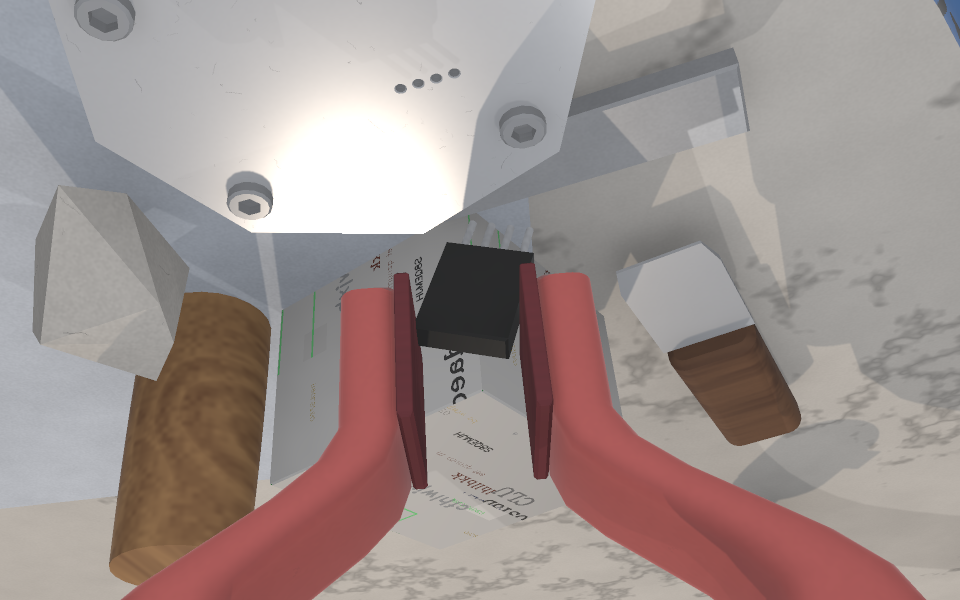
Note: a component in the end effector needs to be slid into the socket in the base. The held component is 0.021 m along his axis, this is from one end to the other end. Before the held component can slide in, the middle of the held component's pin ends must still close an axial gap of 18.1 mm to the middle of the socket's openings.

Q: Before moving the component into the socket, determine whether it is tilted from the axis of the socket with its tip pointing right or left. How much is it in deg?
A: 17 degrees right

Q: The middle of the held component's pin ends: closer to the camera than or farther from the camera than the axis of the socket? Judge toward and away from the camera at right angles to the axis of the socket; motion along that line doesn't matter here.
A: farther

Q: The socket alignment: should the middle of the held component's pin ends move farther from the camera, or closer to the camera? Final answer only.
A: closer

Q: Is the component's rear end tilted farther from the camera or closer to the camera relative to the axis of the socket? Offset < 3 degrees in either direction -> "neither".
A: closer

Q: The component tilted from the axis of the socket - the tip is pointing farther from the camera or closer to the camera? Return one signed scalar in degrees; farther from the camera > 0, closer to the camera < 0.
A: 10

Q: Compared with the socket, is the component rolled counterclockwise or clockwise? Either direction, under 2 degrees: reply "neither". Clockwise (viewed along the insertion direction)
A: clockwise

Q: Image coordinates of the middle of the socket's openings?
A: (427, 81)

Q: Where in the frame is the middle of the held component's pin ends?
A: (501, 226)

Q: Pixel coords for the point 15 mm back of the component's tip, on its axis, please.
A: (473, 307)

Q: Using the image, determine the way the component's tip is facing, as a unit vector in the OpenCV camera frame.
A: [0.24, -0.70, 0.68]

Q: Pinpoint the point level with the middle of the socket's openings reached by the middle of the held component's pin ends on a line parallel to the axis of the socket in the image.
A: (490, 129)

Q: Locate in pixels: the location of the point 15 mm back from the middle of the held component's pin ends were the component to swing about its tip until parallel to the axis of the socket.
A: (511, 321)
